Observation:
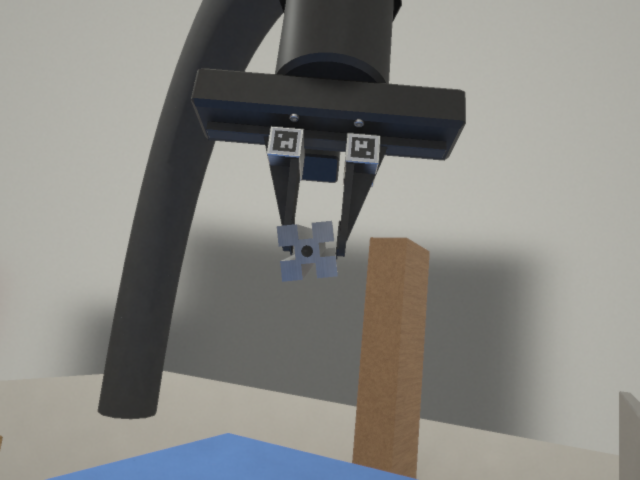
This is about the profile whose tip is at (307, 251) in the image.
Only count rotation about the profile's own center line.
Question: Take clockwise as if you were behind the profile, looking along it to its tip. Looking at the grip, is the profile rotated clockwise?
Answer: Yes
